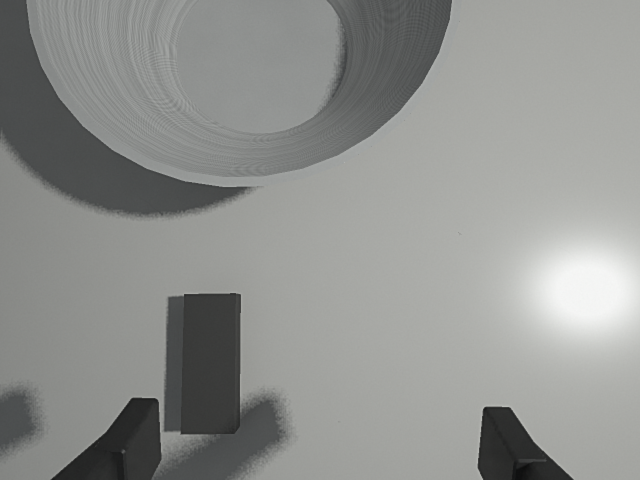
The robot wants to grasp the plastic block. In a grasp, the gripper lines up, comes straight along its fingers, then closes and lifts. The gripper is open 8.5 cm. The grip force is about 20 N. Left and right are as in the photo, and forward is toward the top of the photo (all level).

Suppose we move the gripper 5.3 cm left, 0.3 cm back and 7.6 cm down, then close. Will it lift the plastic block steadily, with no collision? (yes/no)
yes

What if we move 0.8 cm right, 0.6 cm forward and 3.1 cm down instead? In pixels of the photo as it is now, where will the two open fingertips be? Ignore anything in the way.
(214, 390) and (471, 396)

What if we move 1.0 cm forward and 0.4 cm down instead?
(166, 390) and (473, 398)

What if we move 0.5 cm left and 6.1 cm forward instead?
(153, 207) and (451, 214)

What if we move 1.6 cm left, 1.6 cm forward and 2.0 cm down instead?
(131, 360) and (403, 367)

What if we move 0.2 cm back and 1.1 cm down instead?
(172, 426) and (467, 434)

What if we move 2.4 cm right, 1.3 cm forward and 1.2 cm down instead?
(257, 373) and (547, 380)
